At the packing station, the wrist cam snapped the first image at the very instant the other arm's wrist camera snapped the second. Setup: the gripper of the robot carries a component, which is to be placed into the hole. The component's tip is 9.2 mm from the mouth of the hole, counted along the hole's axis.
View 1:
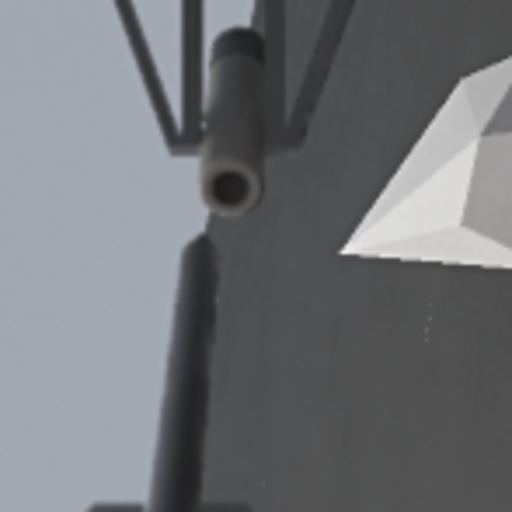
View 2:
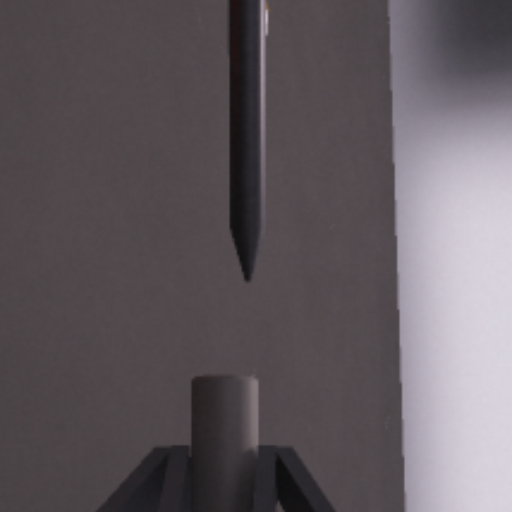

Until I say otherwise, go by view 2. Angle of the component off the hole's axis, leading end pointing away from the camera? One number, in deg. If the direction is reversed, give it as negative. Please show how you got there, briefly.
Leading end at (248,282)
20 mm back along its center line: (247,75)
If it were straight, that would be at (248,80)
The difference has a component of 5.5 px nearer to the camera
At about 3.22 px/mm, that's 5.5 / 3.22 = 1.7 mm
Its rear end leans asin(1.7 / 20) = 5° that way, so its leading end points further from the camera
So: 5
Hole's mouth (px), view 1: (230,188)
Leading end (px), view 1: (203,234)
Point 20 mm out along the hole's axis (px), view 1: (223,292)
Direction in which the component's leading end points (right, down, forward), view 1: [0.00, -0.46, 0.89]
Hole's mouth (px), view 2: (225,377)
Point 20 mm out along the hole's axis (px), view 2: (225,172)
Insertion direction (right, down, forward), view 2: [0.00, 1.00, -0.05]
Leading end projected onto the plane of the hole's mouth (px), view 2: (247,377)
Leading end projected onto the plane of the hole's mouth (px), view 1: (207,189)
